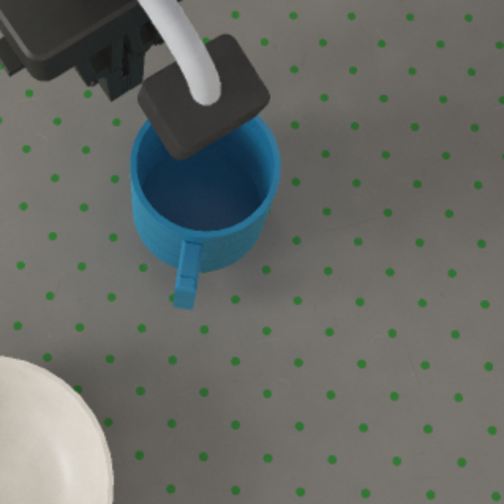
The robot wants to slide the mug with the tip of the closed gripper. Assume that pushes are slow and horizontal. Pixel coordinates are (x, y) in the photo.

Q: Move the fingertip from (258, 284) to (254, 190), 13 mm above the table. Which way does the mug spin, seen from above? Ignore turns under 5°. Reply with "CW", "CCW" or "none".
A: CCW

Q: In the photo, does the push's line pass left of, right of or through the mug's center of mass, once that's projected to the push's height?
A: Right of it

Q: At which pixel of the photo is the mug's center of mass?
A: (199, 200)

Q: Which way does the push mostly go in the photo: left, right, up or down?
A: up
